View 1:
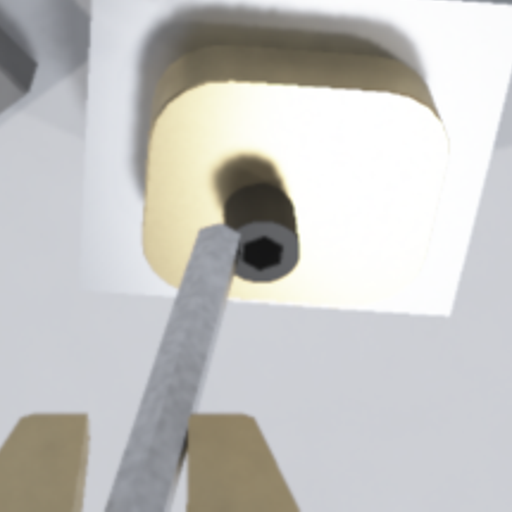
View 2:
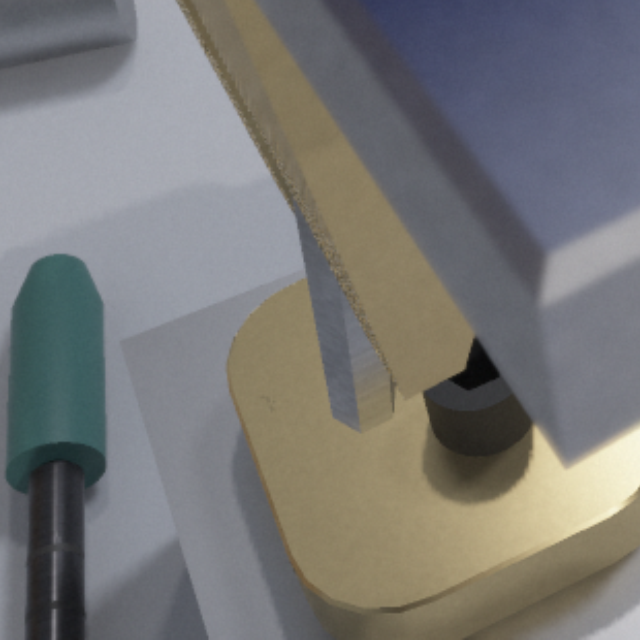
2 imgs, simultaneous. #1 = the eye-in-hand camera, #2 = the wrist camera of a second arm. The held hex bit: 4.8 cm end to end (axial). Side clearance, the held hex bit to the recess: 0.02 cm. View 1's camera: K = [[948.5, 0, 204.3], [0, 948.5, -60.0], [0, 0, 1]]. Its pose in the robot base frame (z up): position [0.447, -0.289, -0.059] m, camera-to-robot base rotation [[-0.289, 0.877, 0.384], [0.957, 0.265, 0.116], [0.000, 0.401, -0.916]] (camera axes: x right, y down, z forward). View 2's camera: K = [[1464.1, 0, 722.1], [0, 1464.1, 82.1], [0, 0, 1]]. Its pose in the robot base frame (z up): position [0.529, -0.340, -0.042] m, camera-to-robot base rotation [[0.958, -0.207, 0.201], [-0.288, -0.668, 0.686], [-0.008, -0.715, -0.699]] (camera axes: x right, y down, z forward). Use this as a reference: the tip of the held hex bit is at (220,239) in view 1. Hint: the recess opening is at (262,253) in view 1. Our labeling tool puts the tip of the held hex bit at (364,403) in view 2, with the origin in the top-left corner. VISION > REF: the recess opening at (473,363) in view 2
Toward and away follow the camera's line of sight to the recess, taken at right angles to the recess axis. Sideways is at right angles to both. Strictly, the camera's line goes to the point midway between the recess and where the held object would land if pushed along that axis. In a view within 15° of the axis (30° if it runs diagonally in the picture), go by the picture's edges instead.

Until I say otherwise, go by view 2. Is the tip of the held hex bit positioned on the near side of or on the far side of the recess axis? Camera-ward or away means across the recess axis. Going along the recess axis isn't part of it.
near side

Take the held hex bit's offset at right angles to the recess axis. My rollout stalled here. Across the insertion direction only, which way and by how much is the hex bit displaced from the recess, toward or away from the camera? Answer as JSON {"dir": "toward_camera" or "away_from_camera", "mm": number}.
{"dir": "toward_camera", "mm": 8.2}

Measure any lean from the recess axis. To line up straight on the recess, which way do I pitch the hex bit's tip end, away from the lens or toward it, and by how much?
Toward the lens, 12°

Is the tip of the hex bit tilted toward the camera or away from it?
away

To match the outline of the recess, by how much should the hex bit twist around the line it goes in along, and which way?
Clockwise, 5°.

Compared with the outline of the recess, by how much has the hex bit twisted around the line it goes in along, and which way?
Anticlockwise, 5°.
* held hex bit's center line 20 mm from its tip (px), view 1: (176,382)
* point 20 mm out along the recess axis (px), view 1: (272,380)
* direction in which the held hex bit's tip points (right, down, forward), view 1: [0.22, -0.42, 0.88]
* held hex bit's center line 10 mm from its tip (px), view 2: (357,351)
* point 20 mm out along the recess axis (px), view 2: (442,225)
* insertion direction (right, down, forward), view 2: [0.01, 0.72, 0.70]
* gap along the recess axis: 10.3 mm
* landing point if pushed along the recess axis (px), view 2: (385,469)
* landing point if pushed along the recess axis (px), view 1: (219,182)
